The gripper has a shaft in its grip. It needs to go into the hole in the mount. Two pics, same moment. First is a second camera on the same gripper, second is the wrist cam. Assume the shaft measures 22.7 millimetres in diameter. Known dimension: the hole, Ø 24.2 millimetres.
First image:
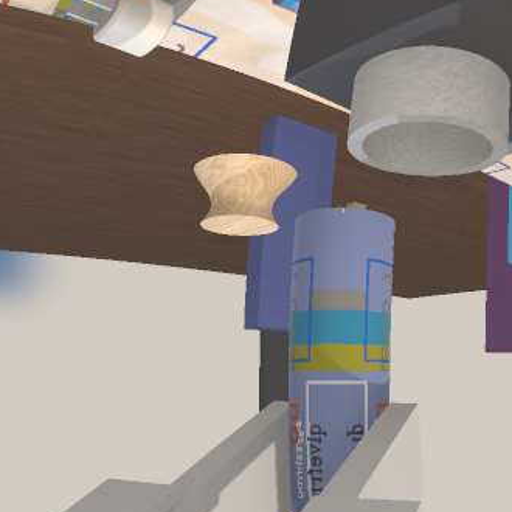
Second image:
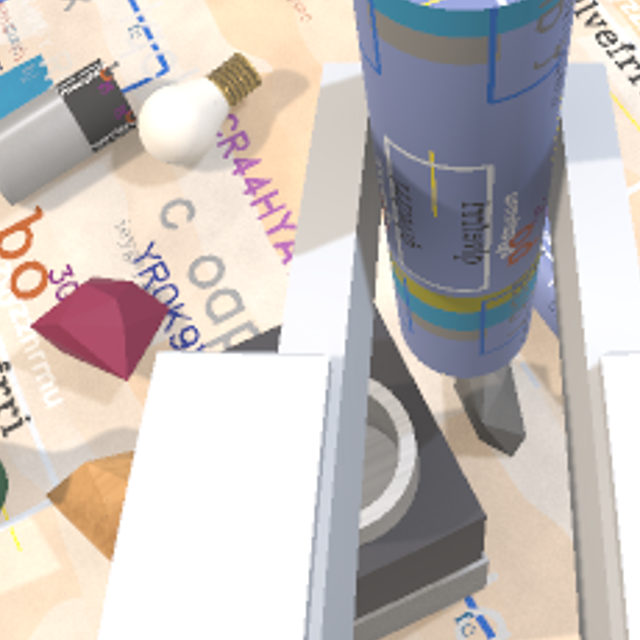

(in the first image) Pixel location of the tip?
x=345, y=221
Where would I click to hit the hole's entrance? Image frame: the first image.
x=427, y=148
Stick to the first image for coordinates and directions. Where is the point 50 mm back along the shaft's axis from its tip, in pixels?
x=339, y=445
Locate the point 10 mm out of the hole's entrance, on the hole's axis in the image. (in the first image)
x=424, y=199
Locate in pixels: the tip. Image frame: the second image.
x=465, y=316
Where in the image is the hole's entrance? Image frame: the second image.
x=329, y=449
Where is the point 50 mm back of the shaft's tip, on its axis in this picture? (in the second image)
x=464, y=166
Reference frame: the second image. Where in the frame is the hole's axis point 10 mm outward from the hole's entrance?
x=322, y=433
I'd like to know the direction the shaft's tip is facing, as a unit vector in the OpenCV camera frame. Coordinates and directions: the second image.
[0.00, 0.49, 0.87]
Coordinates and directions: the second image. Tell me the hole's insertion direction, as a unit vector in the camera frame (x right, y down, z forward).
[0.00, 0.49, 0.87]
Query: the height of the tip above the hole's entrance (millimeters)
7.1 mm
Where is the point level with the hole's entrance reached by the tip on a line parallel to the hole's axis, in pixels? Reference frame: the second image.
x=465, y=331
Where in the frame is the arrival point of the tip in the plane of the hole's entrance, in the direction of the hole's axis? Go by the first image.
x=347, y=192
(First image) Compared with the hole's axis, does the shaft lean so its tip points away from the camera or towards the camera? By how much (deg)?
0 degrees
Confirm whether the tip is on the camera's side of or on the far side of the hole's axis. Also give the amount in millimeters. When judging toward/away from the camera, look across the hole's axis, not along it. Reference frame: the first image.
Far side, 28.1 mm
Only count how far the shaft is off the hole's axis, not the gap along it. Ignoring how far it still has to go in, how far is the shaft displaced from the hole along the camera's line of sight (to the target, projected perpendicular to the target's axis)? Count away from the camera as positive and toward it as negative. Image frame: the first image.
+28.1 mm
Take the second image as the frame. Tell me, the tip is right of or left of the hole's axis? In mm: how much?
Right, 27.2 mm
